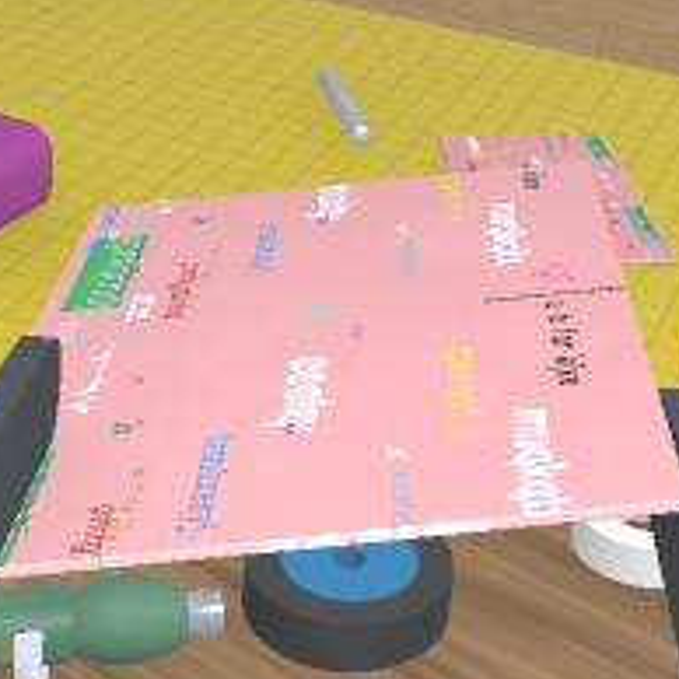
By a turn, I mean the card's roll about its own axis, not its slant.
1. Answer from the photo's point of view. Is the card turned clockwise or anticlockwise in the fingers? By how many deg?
anticlockwise, 11 degrees

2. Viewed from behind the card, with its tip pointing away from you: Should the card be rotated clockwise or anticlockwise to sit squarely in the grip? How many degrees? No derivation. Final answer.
clockwise, 11 degrees

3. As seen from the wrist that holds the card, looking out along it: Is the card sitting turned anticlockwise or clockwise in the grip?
anticlockwise

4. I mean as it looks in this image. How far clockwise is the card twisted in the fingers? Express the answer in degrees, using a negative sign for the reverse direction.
-11
